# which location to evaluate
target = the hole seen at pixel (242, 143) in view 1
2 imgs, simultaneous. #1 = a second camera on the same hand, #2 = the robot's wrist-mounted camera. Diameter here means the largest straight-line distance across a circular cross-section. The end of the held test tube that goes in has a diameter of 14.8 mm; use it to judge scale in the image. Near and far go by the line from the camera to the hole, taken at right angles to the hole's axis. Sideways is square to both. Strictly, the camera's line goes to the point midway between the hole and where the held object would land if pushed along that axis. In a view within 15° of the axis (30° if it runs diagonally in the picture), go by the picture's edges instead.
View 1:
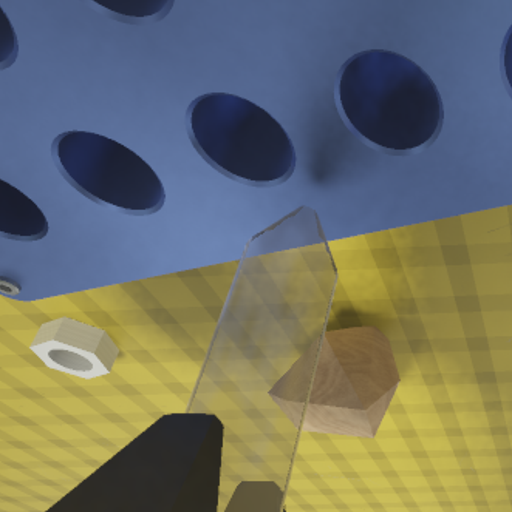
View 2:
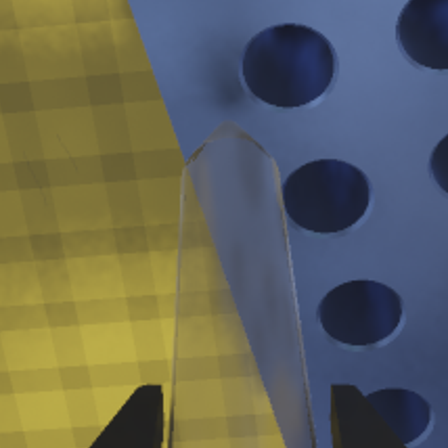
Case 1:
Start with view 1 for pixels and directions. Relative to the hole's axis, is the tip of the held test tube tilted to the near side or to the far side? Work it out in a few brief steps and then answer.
Tip at (307, 214)
50 mm back along its center line: (236, 454)
If it were straight, that would be at (238, 460)
The difference has a component of 5.7 px to the near side
At about 3.06 px/mm, that's 5.7 / 3.06 = 1.9 mm
Its tail end leans asin(1.9 / 50) = 2° that way, so its tip points to the far side
=> far side
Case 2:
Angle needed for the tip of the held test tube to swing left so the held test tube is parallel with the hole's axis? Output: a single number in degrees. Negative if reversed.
1
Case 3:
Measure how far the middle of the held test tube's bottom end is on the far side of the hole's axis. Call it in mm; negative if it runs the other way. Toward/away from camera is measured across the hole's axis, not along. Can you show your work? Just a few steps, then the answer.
View 1: tip at (307, 214), hole at (242, 143)
View 2: tip at (228, 129), hole at (288, 69)
Let g be the gap along the axis, d the offset away from view 1's camera, and s the offset to the right in view 1
s ≈ 12.7 mm
In view 1 it looks 5.3 mm out along the axis: 0.66 g + 0.75 d - 0.06 s = 5.3
In view 2 it looks 8.7 mm out along the axis: 0.48 g - 0.56 d + 0.67 s = 8.7
Solving: g = 4.8 mm, d = 3.8 mm
=> 3.8
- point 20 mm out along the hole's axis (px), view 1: (209, 226)
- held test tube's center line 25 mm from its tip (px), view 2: (233, 234)
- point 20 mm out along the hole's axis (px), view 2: (297, 136)
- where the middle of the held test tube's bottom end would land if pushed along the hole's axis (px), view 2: (228, 114)
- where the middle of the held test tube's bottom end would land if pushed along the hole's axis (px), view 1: (312, 196)
